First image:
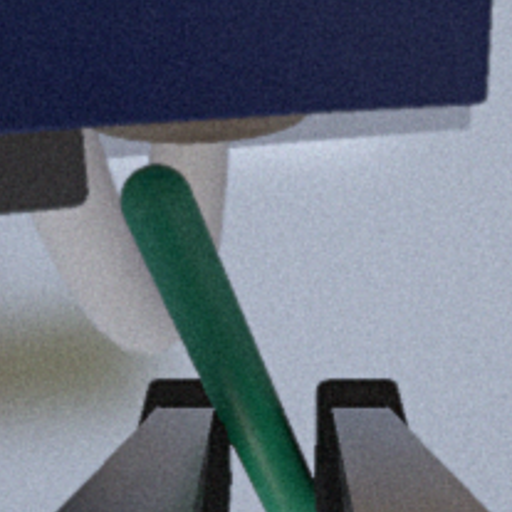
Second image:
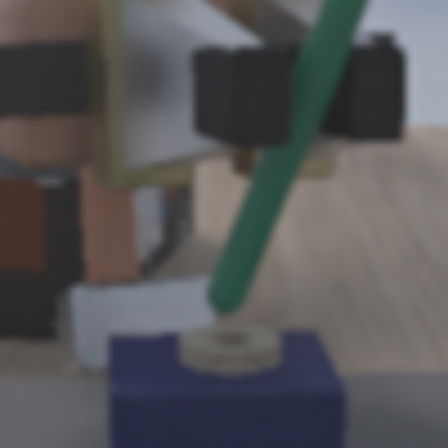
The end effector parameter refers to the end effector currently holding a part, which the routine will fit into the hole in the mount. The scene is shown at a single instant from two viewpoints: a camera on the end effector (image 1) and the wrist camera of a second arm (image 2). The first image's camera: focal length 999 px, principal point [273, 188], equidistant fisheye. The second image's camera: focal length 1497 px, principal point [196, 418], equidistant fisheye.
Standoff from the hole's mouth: 0.0093 m

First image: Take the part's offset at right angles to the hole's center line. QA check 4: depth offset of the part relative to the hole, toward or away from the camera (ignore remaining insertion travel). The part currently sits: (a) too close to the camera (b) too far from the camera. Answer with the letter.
b

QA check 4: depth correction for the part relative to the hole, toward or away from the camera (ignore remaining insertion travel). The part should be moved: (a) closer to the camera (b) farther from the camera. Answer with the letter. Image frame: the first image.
a

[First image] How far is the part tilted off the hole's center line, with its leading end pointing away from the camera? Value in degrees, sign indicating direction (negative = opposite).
-10

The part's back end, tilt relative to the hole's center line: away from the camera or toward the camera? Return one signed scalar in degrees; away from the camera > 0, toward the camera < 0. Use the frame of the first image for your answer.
10
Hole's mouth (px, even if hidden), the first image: [194, 110]
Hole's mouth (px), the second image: [230, 338]
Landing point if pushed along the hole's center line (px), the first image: [139, 79]

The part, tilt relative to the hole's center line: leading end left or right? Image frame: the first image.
Left
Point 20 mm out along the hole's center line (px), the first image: [200, 322]
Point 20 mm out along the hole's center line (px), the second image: [231, 236]
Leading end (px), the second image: [218, 312]
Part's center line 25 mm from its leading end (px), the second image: [269, 188]
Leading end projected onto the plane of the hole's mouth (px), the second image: [218, 360]
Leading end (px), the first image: [143, 170]

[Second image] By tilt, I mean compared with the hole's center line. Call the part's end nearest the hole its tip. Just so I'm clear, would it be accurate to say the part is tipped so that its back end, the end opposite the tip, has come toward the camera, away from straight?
Yes

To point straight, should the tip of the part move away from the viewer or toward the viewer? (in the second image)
toward
